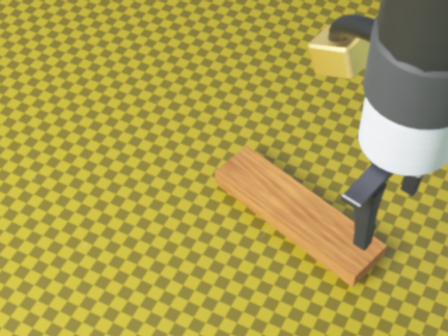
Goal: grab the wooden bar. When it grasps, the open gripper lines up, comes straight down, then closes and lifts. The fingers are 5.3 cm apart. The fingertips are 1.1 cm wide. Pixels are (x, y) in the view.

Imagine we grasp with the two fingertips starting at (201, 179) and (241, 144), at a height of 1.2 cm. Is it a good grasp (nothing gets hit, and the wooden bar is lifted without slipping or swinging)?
No
